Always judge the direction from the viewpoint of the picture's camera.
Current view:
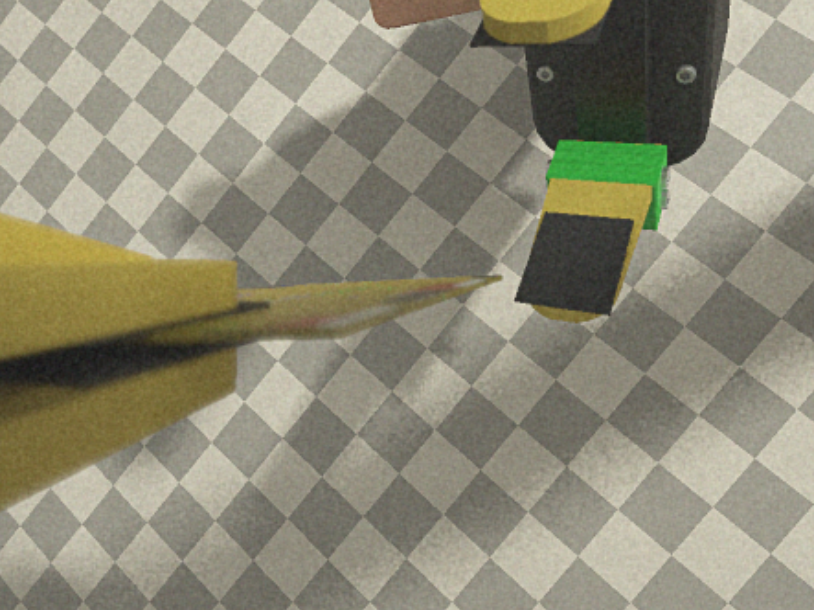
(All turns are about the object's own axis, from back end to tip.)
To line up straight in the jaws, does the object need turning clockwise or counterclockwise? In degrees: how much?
4° clockwise
